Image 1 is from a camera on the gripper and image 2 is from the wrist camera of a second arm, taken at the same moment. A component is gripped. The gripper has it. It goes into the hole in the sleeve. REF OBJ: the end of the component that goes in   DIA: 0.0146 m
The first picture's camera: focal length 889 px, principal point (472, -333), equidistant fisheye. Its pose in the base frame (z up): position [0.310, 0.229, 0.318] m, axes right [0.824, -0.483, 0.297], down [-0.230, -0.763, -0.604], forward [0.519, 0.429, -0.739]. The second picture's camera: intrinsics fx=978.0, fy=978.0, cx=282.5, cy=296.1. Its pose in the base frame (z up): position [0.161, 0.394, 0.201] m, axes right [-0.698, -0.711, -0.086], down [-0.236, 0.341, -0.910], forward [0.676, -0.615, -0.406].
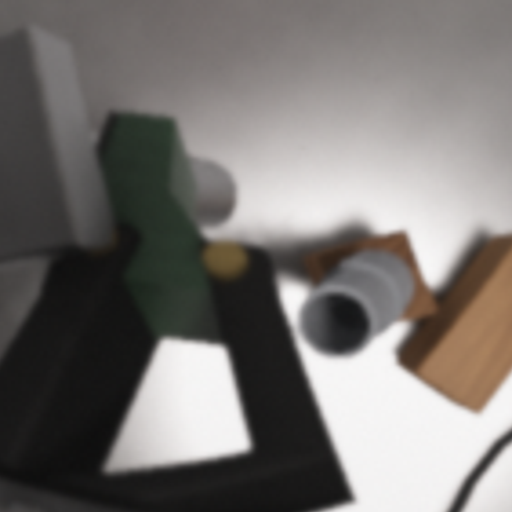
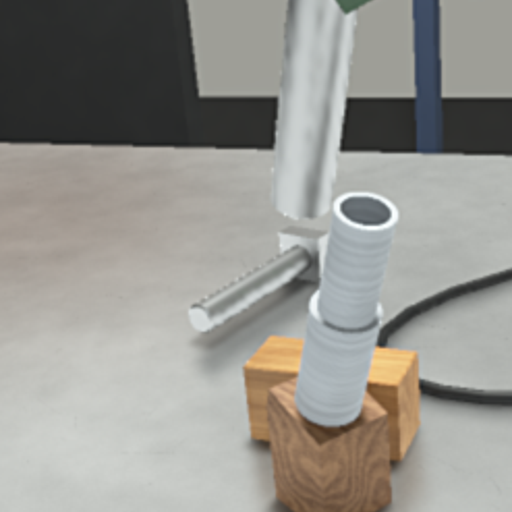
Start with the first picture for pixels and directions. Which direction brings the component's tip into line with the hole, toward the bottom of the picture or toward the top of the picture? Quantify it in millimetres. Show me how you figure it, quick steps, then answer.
Tip at (205, 194), hole at (336, 323)
Gap along the axis ≈ 20.8 mm
Pushed straight in, it lands at (232, 193)
Its miss has a component of 120.4 px toward the top of the picture
Scale that way ≈ 4.26 px/mm
Offset = 120.4 / 4.26 = 28.3 mm
Final answer: Down, 28.3 mm

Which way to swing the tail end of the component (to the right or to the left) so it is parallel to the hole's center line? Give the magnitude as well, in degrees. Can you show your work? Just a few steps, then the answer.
Tip at (205, 194)
50 mm back along its center line: (106, 182)
If it were straight, that would be at (110, 194)
The difference has a component of 4.8 px to the left
At about 6.05 px/mm, that's 4.8 / 6.05 = 0.8 mm
Its tail end leans asin(0.8 / 50) = 1° that way, so its tip points to the right
Final answer: Right, 1°

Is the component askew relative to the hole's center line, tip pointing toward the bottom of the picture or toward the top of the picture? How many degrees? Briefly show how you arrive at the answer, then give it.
Tip at (205, 194)
50 mm back along its center line: (106, 182)
If it were straight, that would be at (110, 194)
The difference has a component of 11.4 px toward the top of the picture
At about 6.3 px/mm, that's 11.4 / 6.3 = 1.8 mm
Its tail end leans asin(1.8 / 50) = 2° that way, so its tip points toward the bottom of the picture
Final answer: Down, 2°
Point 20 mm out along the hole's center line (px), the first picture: (320, 338)
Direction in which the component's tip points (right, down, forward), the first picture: [0.03, 0.57, 0.82]
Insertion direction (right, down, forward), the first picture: [0.01, 0.54, 0.84]
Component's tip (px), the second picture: (300, 204)
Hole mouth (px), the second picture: (365, 210)
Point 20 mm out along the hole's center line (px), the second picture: (378, 148)
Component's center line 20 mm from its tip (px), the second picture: (308, 131)
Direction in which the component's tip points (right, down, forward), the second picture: [-0.08, 0.75, 0.66]
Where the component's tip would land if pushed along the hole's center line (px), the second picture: (290, 272)
